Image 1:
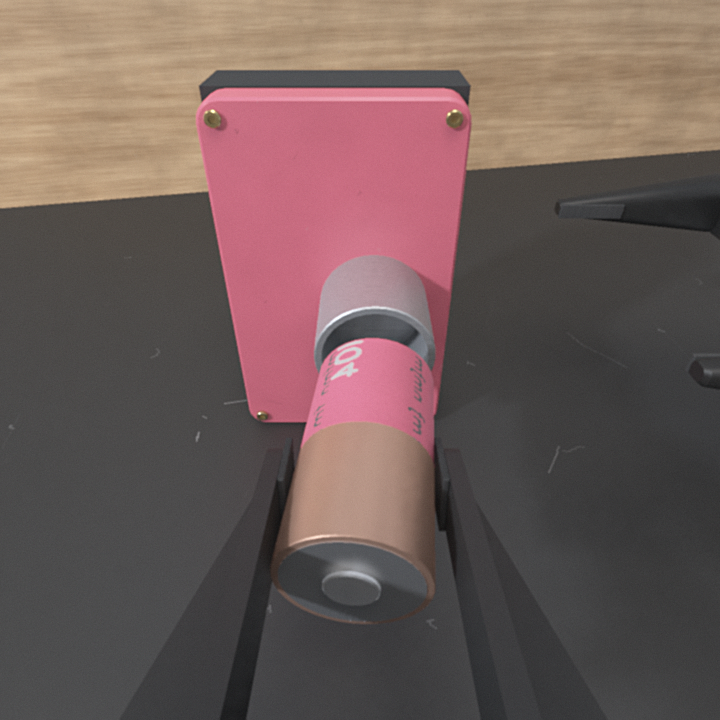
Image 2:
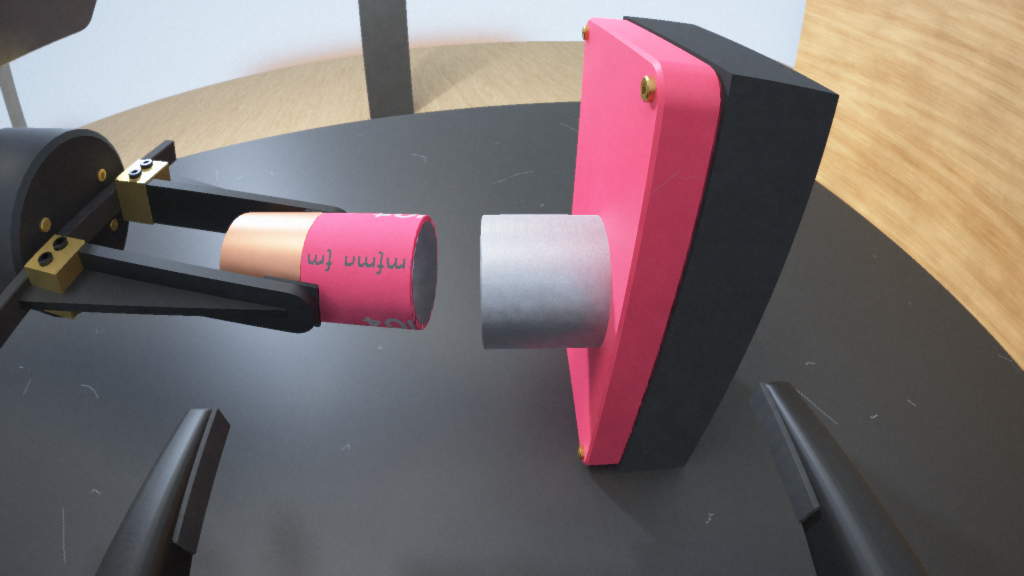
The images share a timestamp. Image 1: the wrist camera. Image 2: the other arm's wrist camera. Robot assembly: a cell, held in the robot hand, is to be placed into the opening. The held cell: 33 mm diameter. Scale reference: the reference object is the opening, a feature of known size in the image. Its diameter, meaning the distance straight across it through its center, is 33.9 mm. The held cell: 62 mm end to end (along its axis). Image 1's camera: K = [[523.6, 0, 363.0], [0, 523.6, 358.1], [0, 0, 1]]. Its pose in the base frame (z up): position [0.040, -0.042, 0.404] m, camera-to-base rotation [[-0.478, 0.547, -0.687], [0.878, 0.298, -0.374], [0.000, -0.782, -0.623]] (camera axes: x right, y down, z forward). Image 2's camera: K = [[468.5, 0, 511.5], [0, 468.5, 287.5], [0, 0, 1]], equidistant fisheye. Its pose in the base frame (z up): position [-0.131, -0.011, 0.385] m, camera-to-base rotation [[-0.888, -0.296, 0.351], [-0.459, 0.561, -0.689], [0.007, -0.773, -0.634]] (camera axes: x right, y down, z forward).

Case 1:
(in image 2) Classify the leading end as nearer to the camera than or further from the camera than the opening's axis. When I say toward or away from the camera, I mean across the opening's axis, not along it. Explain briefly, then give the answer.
Image 2: leading end at (426, 272), opening at (483, 282)
Image 1: leading end at (375, 383), opening at (374, 358)
Let g be the gap along the axis, d the offset away from image 2's camera, and s the offset downward in image 2
s ≈ -2.8 mm
In image 2 it looks 16.3 mm out along the axis: 1.0 g - 0.04 d = 16.3
In image 1 it looks 0.1 mm across the axis (right is positive): -0.81 d + 0.59 s = 0.1
Solving: g = 16.2 mm, d = -2.2 mm
Answer: nearer
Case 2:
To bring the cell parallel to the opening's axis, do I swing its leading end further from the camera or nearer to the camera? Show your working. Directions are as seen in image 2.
Leading end at (426, 272)
50 mm back along its center line: (276, 264)
If it were straight, that would be at (270, 275)
The difference has a component of 5.2 px further from the camera
At about 1.44 px/mm, that's 5.2 / 1.44 = 3.6 mm
Its tail end leans asin(3.6 / 50) = 4° that way, so its leading end points nearer to the camera
Answer: further
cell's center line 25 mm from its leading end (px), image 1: (368, 448)
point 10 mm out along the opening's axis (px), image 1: (375, 379)
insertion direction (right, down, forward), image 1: [0.00, -0.62, 0.78]
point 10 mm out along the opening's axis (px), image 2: (448, 282)
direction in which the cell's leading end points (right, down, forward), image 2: [1.00, 0.06, -0.05]
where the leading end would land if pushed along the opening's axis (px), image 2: (482, 272)
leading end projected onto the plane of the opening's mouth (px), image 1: (374, 349)
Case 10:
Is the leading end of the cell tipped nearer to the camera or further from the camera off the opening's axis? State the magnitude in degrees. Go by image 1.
1 degree further
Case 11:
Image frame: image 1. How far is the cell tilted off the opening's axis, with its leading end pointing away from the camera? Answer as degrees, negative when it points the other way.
1
